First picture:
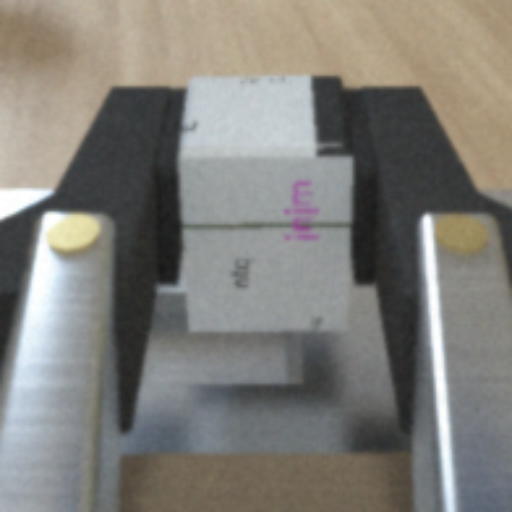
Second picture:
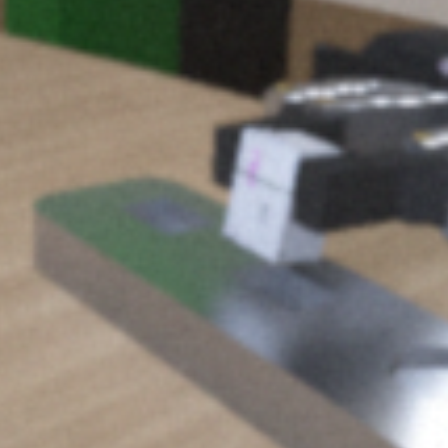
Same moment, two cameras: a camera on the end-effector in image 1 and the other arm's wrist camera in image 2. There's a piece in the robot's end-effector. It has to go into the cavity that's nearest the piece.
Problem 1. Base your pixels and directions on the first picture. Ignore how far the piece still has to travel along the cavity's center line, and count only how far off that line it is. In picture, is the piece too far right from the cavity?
Yes
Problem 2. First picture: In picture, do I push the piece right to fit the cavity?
No
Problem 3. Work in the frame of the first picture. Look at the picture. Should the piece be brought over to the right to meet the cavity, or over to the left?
left
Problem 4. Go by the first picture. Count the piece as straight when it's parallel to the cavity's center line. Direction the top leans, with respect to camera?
Toward the camera.
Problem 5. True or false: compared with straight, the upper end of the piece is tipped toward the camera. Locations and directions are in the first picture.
True
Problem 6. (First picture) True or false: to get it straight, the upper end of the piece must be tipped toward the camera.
False
